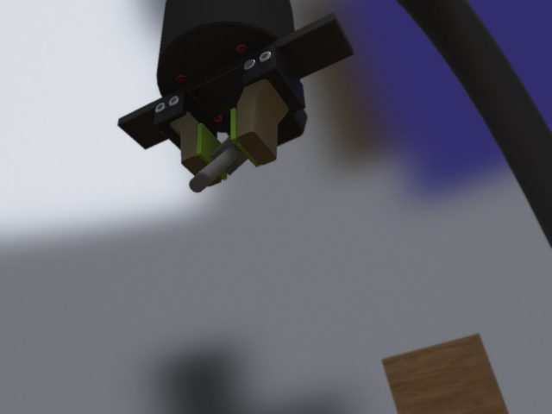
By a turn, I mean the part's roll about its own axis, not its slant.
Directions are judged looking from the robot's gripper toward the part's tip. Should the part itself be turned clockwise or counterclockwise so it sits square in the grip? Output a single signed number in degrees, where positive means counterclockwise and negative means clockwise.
19
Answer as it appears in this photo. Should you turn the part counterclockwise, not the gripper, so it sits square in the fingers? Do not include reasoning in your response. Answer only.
No
